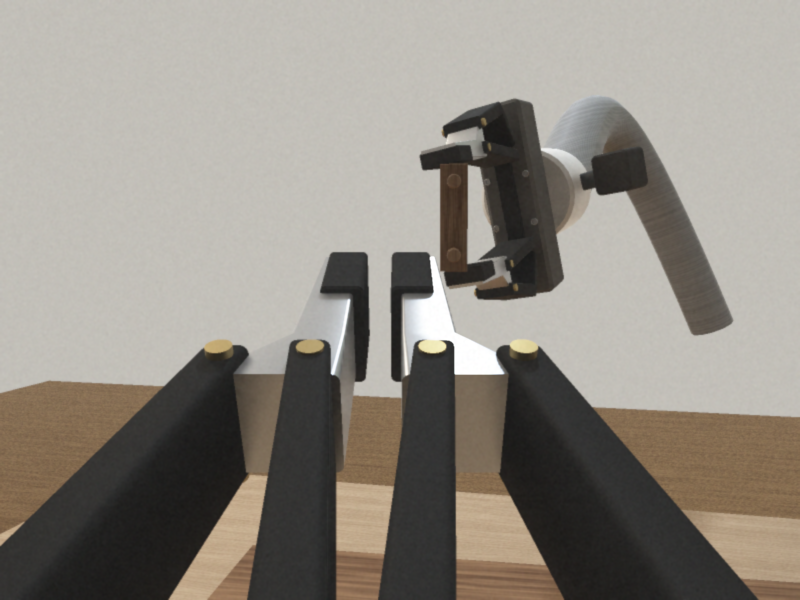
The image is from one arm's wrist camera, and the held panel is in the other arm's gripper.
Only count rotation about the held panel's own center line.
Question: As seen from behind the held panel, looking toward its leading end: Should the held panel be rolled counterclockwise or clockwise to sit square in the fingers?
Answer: clockwise

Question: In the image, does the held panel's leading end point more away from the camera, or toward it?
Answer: toward

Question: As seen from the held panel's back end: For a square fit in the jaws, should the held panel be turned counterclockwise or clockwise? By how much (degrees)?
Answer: clockwise, 12°
